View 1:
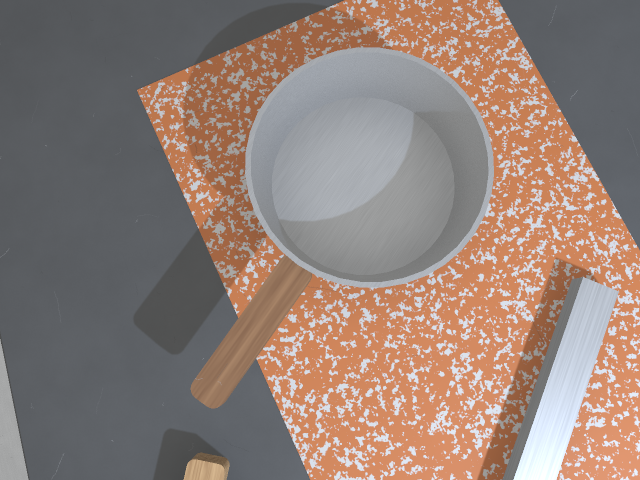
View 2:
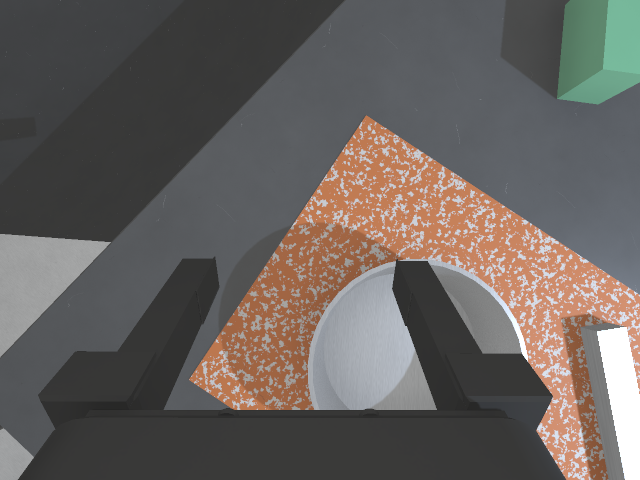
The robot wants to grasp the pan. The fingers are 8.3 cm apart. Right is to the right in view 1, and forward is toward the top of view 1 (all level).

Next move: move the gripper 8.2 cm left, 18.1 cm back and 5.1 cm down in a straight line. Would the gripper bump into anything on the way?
No
